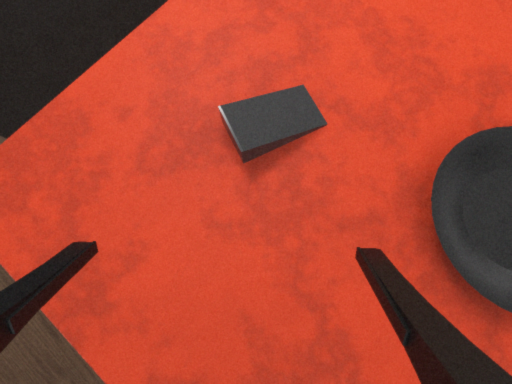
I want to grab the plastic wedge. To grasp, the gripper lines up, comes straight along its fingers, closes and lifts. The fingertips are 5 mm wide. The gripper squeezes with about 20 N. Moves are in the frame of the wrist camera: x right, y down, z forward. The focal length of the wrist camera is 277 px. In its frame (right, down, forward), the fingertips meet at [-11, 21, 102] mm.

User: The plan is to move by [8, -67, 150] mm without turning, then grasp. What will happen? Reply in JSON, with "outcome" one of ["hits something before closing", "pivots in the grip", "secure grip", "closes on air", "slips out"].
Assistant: {"outcome": "slips out"}
